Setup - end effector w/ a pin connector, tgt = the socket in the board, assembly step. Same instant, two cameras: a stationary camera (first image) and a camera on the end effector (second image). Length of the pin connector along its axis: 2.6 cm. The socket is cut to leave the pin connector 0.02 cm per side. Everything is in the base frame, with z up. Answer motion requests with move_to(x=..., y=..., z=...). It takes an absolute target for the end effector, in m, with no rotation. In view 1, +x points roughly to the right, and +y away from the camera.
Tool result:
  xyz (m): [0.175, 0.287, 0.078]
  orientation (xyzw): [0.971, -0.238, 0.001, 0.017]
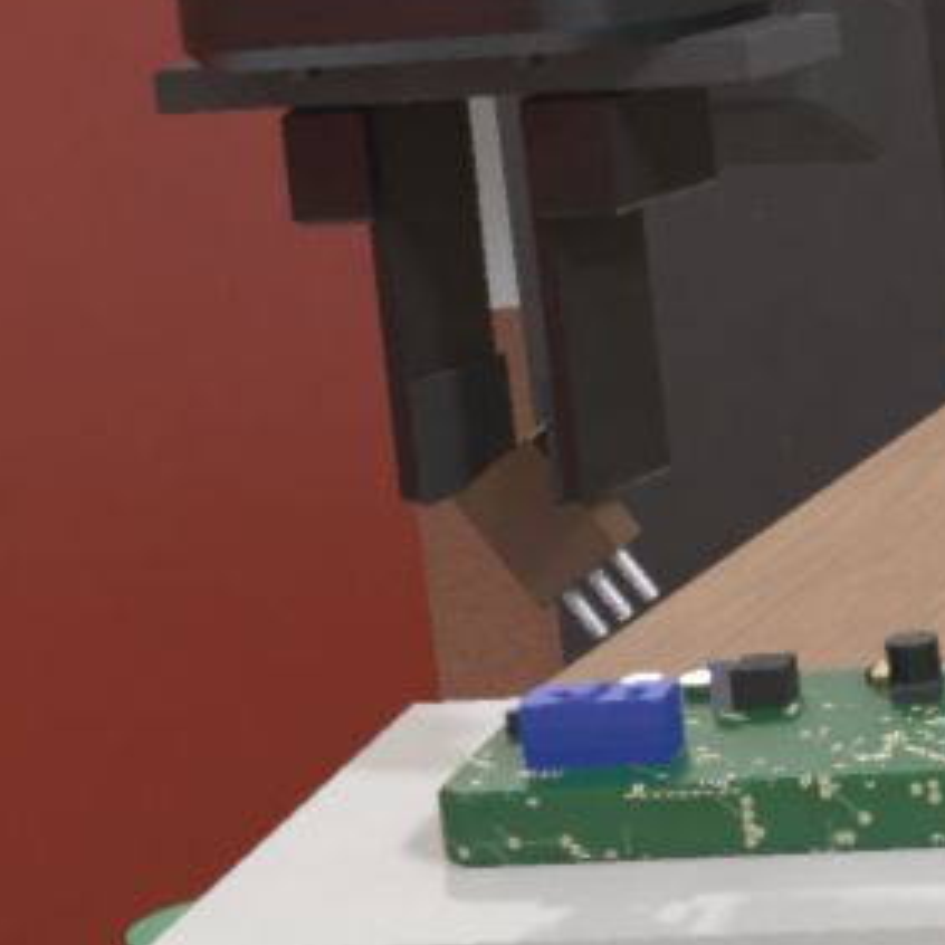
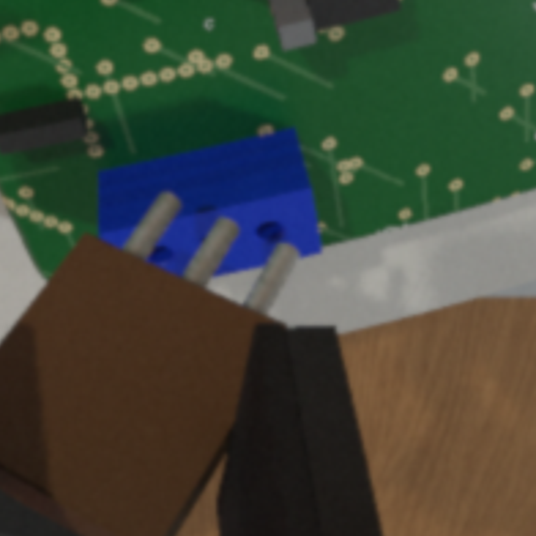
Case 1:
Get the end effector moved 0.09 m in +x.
move_to(x=0.265, y=0.287, z=0.078)
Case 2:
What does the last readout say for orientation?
[0.971, -0.238, 0.001, 0.017]
